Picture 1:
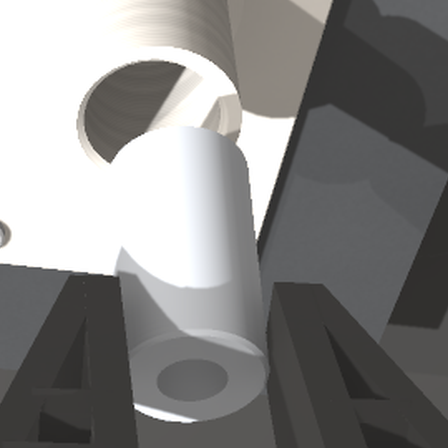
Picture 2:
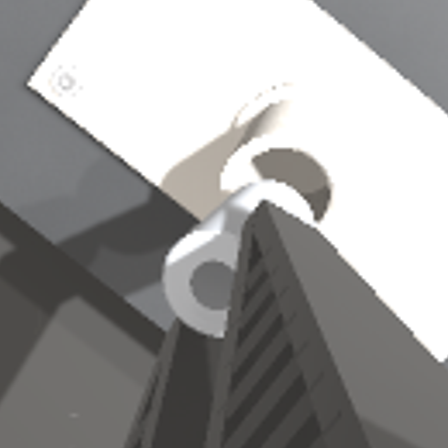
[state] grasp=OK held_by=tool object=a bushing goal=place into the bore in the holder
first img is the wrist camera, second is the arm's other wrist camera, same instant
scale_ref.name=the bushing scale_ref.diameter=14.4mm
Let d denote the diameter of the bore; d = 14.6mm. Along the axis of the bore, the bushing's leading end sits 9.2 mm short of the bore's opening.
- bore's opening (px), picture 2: [282, 194]
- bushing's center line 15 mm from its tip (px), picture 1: [186, 290]
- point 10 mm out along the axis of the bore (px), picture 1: [156, 182]
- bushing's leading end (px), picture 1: [178, 177]
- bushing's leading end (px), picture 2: [267, 228]
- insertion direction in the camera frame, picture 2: [0.15, -0.40, 0.91]
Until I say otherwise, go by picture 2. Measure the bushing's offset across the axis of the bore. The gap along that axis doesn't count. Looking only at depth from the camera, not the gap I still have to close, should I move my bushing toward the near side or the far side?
Toward the near side.
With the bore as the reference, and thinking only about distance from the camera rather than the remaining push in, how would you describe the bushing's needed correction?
Closer to the camera
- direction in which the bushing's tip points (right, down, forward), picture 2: [0.27, -0.33, 0.91]
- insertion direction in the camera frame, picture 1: [0.00, -0.75, 0.66]
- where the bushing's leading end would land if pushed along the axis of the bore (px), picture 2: [275, 206]
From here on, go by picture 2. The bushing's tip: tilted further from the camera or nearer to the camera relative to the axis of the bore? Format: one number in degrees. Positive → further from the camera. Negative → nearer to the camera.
1
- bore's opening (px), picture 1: [152, 123]
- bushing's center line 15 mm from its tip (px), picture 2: [238, 259]
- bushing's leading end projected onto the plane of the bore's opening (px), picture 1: [173, 123]
